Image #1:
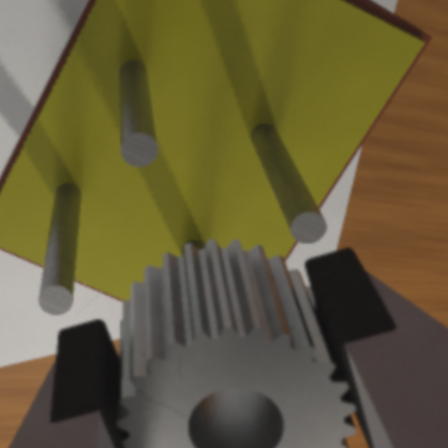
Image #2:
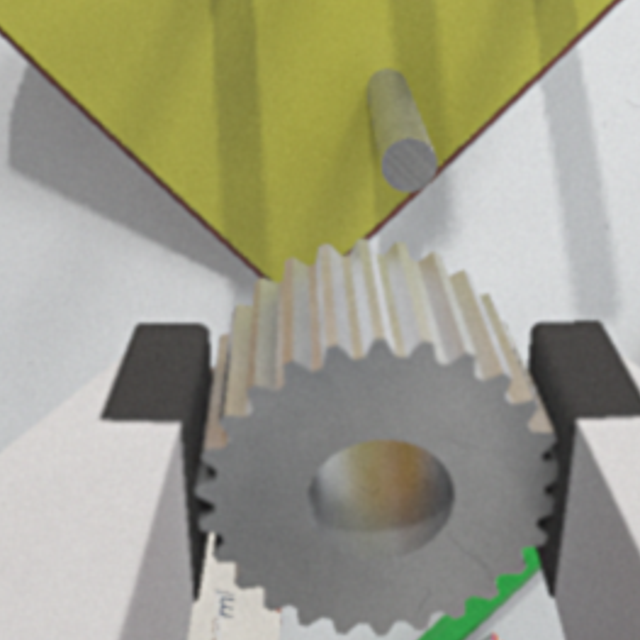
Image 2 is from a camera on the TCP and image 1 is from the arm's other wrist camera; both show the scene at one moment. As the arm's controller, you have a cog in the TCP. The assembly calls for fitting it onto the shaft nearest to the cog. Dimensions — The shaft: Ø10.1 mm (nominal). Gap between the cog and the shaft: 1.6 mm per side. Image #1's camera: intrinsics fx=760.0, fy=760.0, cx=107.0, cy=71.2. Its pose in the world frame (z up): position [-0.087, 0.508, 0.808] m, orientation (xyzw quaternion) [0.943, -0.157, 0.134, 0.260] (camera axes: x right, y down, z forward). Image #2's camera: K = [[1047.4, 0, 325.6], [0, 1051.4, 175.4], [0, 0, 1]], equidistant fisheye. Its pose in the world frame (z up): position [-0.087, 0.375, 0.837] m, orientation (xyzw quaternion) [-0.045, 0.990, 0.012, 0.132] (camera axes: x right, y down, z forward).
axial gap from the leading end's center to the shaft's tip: 81.1 mm
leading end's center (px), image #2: (365, 381)
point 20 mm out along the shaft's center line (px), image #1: (142, 183)
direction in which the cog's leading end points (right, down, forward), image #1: [0.03, -0.31, 0.95]
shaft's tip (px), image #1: (139, 150)
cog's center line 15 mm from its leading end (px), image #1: (229, 388)
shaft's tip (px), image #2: (409, 165)
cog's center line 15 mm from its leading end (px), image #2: (375, 456)
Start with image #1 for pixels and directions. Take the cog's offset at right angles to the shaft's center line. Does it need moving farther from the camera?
Yes.
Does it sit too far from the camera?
No.
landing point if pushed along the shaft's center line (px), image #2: (347, 168)
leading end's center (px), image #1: (218, 325)
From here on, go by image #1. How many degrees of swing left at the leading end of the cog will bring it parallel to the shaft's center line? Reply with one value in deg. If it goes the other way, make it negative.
2
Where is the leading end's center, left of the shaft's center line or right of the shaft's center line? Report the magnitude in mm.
11.0 mm right
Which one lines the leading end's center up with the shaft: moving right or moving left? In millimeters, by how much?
11.0 mm left
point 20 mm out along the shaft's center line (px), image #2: (419, 199)
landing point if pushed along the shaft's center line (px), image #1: (178, 135)
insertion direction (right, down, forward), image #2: [-0.01, -0.29, 0.96]
